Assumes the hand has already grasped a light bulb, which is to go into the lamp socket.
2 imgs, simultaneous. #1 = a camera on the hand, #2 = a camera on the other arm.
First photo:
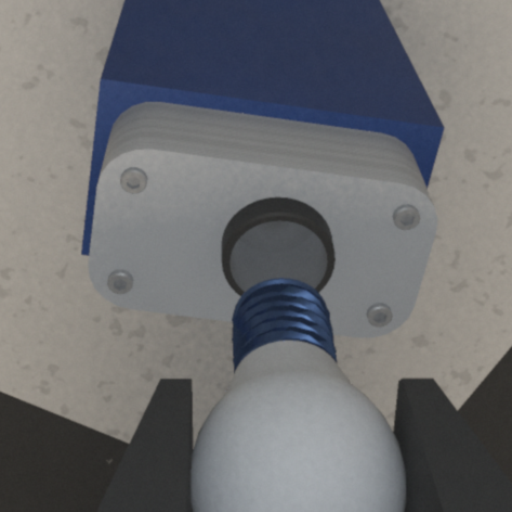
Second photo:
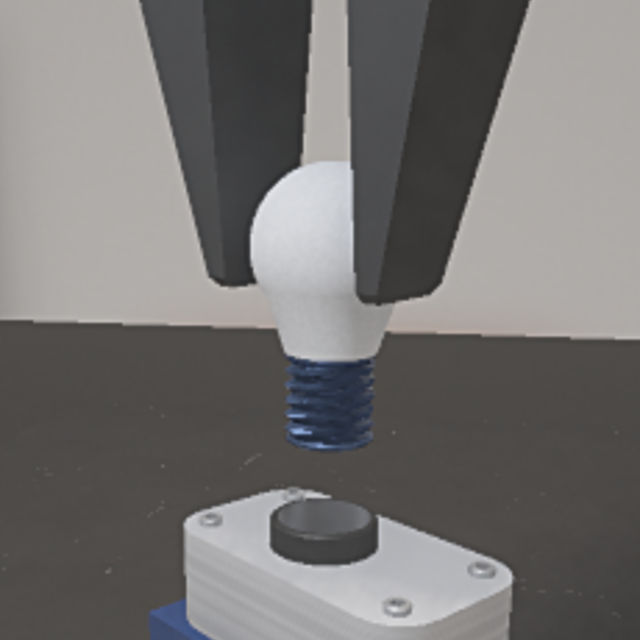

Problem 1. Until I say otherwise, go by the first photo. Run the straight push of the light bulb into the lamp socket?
Yes. It's lined up and straight, so guide it straight in.
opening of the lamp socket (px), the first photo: [278, 262]
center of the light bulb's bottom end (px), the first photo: [280, 315]
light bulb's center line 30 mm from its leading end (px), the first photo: [297, 484]
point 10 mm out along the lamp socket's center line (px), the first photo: [282, 302]
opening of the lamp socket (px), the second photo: [324, 516]
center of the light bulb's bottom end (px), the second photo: [328, 439]
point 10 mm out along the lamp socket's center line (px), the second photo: [325, 456]
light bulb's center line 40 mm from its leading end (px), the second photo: [334, 171]
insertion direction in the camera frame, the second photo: [0.00, 0.95, 0.32]
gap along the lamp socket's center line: 12.8 mm
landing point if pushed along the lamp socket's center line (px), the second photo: [327, 516]
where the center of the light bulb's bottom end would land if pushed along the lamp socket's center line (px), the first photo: [275, 263]
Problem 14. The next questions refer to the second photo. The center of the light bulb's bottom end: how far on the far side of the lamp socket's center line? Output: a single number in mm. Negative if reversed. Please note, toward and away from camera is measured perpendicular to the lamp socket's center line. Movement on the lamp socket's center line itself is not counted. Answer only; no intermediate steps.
-0.1
